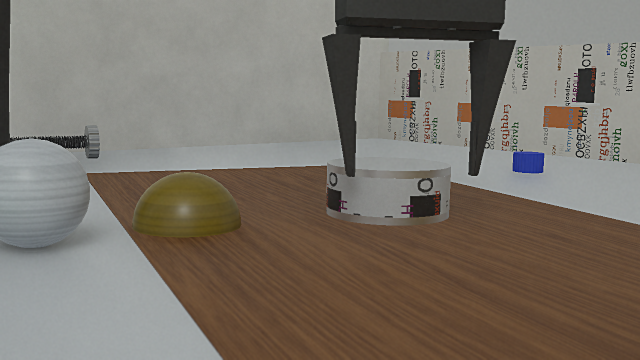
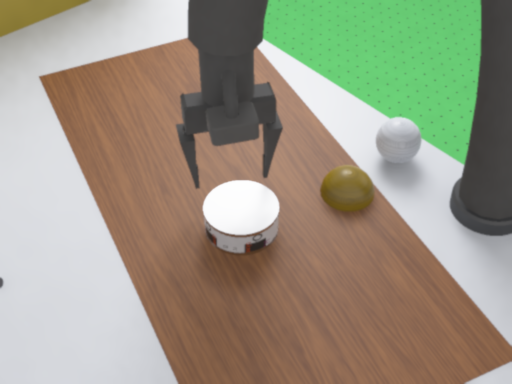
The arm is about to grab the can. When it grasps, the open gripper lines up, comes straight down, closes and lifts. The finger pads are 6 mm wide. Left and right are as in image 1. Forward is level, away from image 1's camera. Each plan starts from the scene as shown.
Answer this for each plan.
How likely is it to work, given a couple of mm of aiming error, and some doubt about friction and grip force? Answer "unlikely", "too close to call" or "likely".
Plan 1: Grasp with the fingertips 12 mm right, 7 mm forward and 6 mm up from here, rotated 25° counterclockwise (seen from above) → unlikely
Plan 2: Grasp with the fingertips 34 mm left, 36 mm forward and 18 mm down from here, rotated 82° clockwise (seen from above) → too close to call
